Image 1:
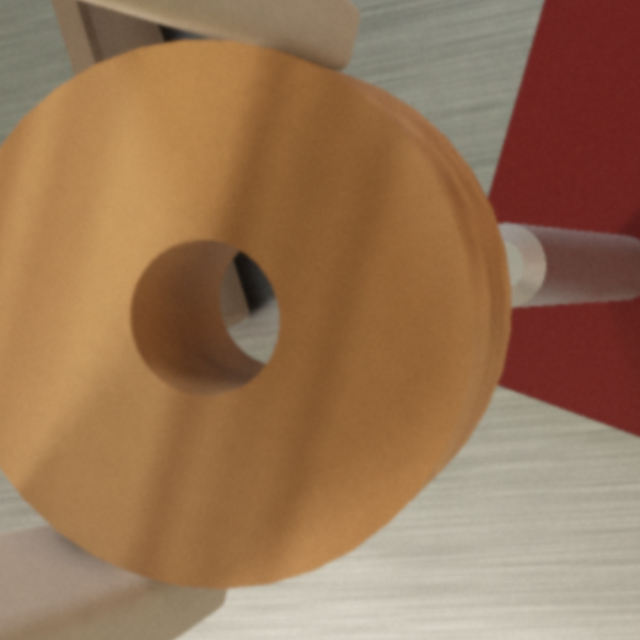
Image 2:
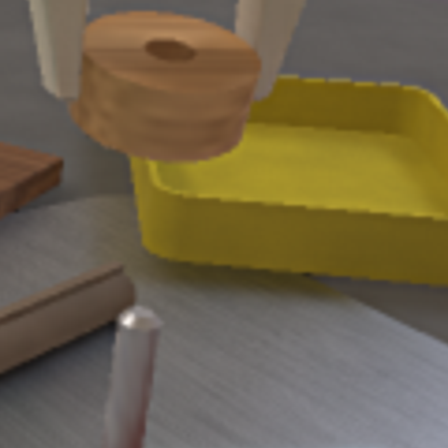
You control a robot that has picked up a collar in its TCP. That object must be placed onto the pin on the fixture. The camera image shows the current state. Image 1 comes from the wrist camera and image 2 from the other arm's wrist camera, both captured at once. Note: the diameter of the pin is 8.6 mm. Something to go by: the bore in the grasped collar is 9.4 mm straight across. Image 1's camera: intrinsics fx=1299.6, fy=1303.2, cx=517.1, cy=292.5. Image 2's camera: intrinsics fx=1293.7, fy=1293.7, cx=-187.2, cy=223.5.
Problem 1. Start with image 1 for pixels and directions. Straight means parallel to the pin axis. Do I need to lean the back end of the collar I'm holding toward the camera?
No.
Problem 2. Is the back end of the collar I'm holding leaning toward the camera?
Yes.
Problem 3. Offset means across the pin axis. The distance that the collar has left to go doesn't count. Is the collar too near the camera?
No
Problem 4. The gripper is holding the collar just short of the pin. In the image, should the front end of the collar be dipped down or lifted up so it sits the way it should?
down
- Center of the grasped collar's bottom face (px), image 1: [282, 300]
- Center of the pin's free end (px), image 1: [499, 265]
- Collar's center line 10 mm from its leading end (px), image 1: [231, 312]
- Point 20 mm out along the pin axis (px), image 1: [418, 263]
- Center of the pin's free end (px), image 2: [141, 312]
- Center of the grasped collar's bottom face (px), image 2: [154, 117]
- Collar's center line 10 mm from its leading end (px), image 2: [165, 71]
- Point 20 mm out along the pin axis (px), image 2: [153, 222]
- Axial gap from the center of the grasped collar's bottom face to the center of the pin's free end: 0.0417 m
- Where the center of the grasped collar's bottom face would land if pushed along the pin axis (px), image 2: [127, 312]
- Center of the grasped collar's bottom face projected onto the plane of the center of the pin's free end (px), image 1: [493, 292]
